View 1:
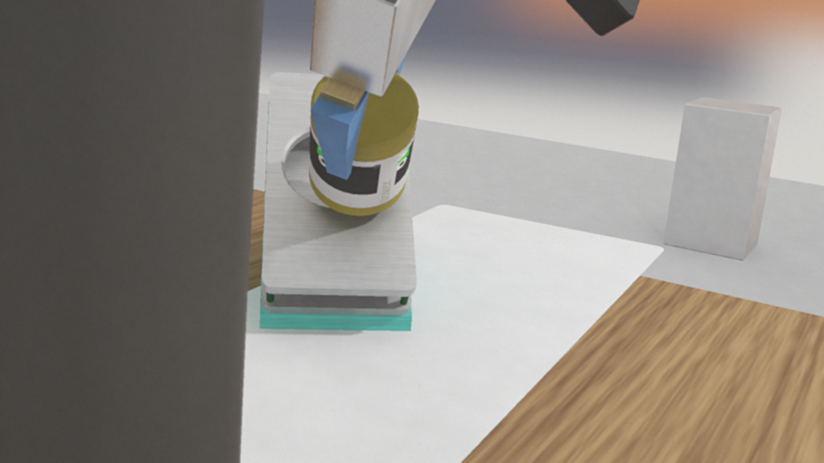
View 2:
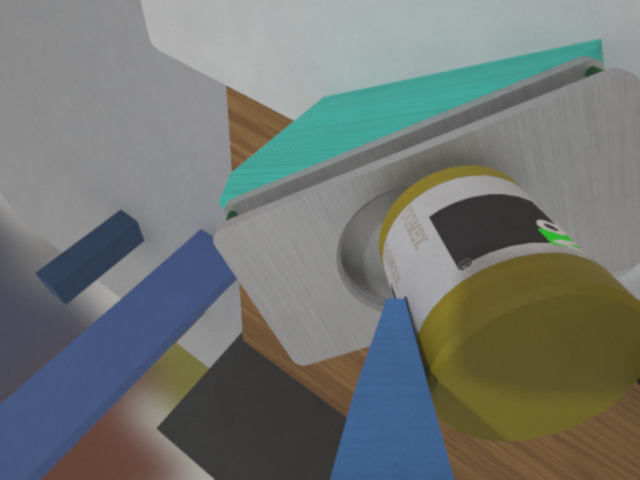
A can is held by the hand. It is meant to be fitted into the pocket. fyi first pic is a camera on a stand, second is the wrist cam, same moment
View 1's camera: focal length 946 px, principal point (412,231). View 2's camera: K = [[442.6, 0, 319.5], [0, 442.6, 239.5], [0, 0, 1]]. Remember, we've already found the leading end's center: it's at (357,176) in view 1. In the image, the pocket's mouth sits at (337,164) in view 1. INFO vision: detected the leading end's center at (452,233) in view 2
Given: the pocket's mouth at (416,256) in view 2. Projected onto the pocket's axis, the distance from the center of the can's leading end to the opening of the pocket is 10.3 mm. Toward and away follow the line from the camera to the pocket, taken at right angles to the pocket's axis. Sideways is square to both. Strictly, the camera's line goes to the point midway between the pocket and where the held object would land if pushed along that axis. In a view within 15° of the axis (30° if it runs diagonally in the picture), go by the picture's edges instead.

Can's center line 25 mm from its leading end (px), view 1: (360,154)
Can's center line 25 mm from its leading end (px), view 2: (473,268)
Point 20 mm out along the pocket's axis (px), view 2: (424,282)
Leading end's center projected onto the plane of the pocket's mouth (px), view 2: (446,221)
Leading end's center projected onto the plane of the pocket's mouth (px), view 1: (356,185)
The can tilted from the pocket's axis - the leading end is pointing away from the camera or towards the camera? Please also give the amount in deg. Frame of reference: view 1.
4 degrees away
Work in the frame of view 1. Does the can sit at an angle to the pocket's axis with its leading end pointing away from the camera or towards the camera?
Away
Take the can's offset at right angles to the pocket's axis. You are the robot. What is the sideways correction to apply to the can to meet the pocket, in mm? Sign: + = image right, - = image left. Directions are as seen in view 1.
-14.8 mm
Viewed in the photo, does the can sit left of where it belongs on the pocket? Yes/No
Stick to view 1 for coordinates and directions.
No
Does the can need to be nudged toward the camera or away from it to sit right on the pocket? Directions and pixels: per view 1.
Away from it
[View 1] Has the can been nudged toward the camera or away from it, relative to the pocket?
Toward it
